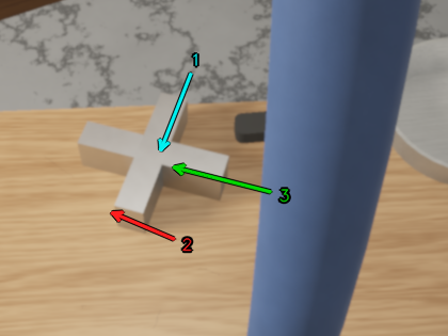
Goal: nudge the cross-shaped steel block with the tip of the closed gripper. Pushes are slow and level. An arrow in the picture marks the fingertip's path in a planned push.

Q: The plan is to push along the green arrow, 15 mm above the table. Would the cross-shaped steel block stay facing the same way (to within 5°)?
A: Yes.
